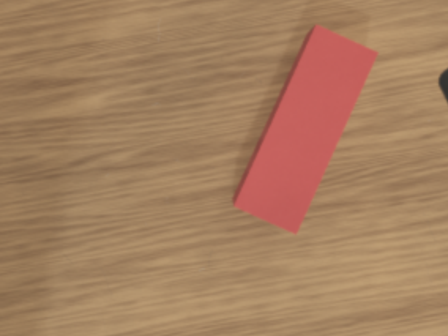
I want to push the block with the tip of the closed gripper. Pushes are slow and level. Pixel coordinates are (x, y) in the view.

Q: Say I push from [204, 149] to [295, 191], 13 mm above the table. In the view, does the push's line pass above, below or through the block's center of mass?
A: Below it

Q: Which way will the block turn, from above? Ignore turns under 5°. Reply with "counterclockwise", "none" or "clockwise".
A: counterclockwise
